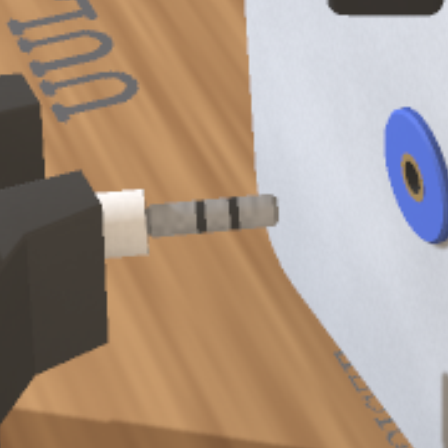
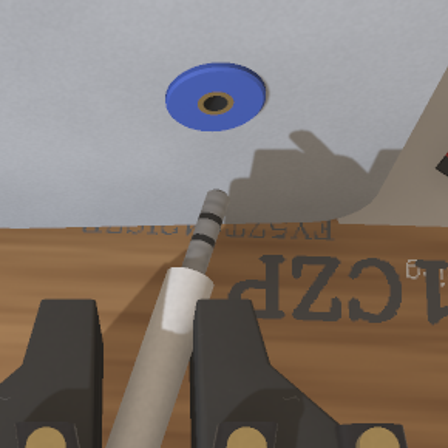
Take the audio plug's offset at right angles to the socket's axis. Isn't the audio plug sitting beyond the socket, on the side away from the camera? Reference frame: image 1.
No
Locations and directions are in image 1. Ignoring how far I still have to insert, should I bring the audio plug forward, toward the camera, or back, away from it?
I should bring it back.
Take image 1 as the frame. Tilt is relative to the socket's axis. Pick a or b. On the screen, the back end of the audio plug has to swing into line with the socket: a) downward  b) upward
a
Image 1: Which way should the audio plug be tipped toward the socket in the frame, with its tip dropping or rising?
rising
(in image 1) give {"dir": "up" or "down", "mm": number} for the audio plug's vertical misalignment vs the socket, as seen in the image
{"dir": "up", "mm": 0.8}
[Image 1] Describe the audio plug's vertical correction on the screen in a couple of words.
Move it down
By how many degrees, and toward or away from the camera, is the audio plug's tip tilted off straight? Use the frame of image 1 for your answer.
15.0 degrees, toward the camera.
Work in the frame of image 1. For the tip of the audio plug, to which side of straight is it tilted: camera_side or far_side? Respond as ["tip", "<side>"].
["tip", "camera_side"]
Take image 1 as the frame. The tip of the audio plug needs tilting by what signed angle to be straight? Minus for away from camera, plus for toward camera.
-15.0°
